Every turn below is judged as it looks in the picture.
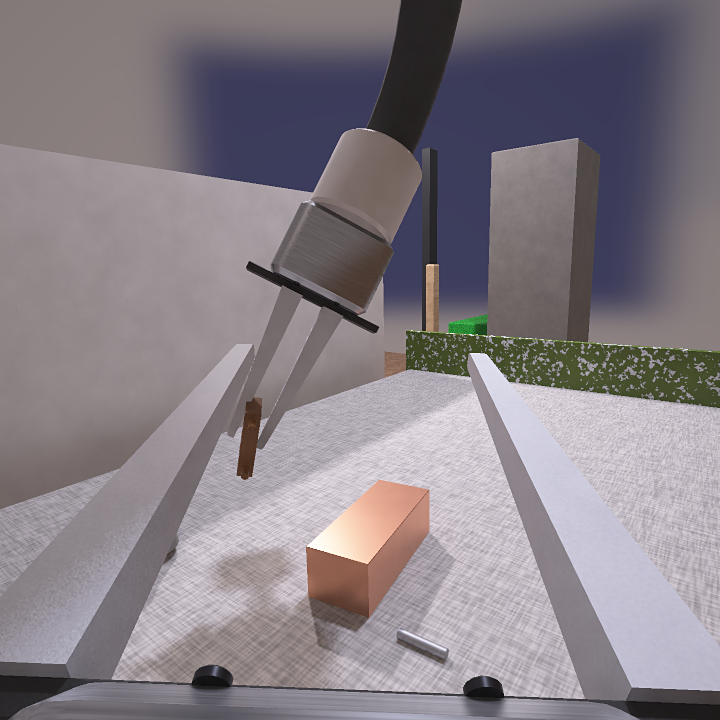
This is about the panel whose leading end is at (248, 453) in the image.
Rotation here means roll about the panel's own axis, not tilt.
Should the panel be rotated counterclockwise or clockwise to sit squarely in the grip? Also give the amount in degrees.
Clockwise, 17°
